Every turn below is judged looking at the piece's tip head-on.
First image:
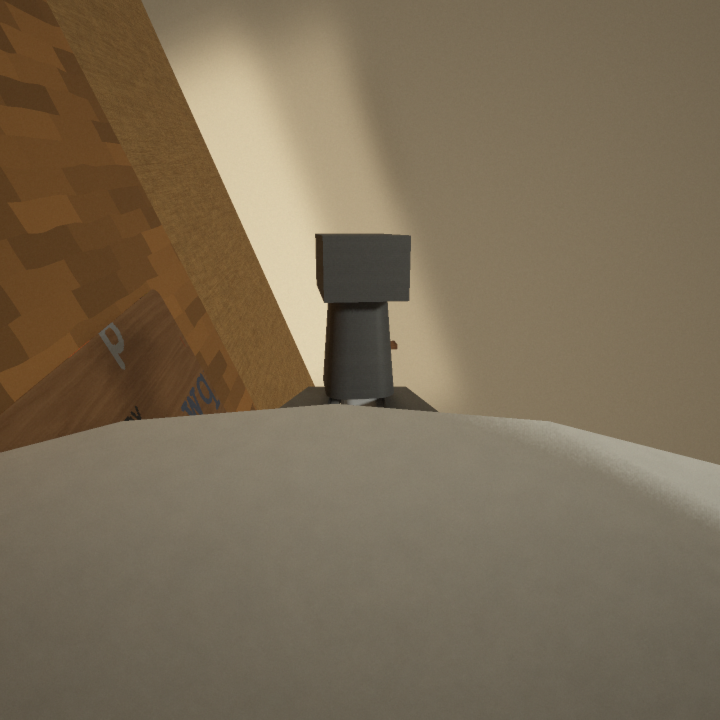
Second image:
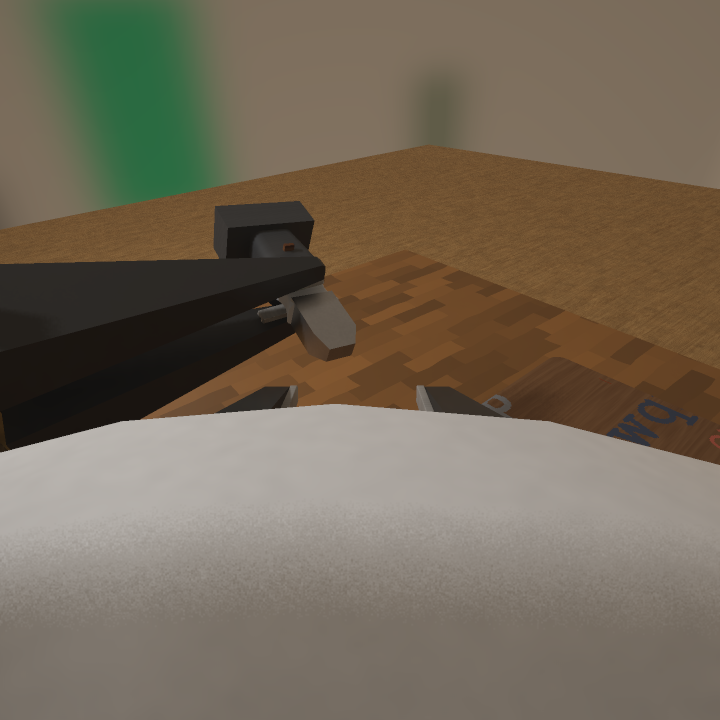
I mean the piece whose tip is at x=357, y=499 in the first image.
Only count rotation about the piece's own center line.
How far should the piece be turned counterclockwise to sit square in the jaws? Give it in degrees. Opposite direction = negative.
+8
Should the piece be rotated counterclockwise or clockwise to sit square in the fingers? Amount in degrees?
counterclockwise, 8°
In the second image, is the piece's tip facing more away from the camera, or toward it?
toward
